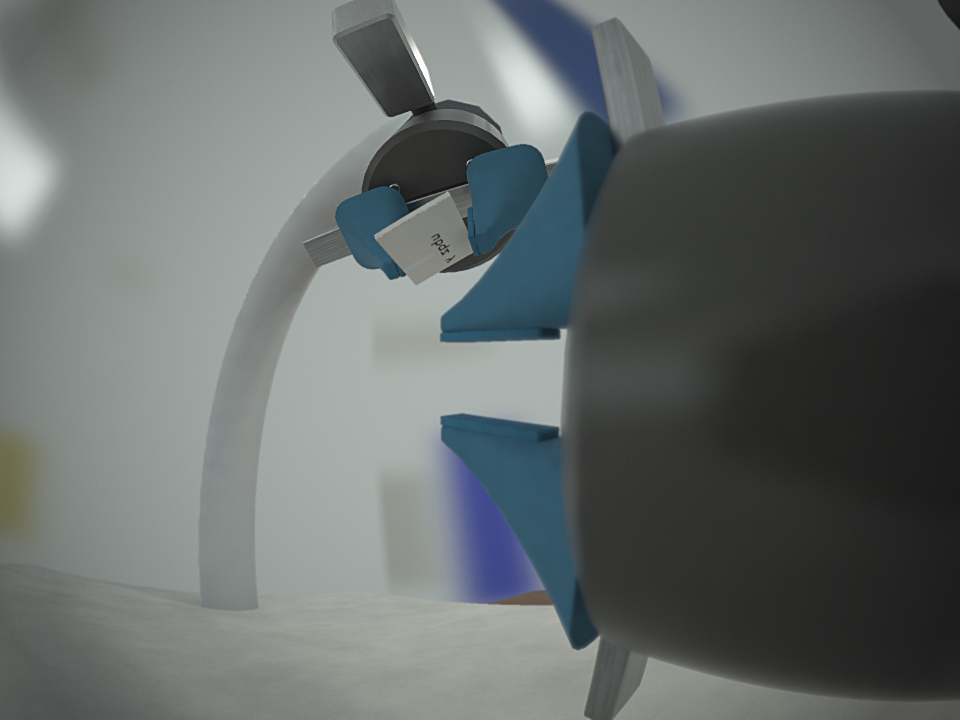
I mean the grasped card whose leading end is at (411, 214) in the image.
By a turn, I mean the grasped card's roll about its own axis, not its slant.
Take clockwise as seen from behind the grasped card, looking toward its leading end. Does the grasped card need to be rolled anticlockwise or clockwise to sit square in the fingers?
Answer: anticlockwise
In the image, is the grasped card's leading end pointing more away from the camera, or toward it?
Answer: toward
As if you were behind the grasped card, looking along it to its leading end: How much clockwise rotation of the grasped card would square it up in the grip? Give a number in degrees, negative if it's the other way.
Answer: -16.6
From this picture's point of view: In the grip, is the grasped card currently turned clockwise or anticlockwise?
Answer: anticlockwise
